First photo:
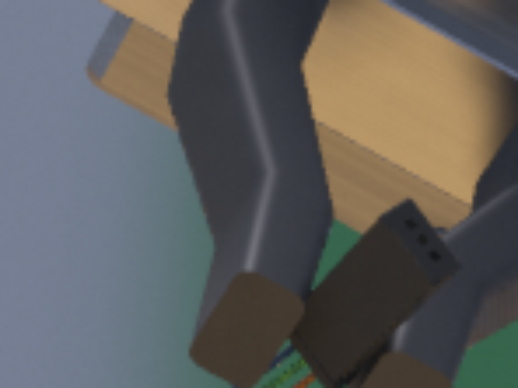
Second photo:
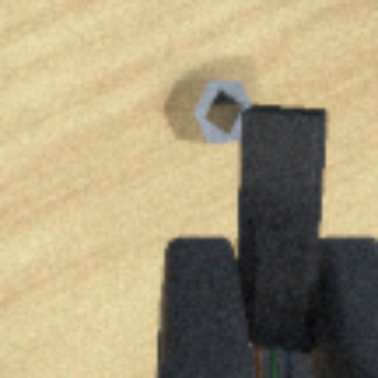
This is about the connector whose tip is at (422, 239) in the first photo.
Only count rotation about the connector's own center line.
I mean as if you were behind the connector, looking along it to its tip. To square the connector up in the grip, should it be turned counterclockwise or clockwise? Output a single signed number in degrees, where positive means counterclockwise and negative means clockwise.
-29

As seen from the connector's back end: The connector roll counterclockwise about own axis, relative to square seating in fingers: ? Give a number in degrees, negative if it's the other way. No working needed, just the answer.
29

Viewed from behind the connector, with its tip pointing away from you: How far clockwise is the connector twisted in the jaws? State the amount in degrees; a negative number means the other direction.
-29

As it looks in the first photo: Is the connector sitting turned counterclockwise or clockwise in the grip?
Clockwise

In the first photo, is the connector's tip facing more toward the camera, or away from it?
Toward
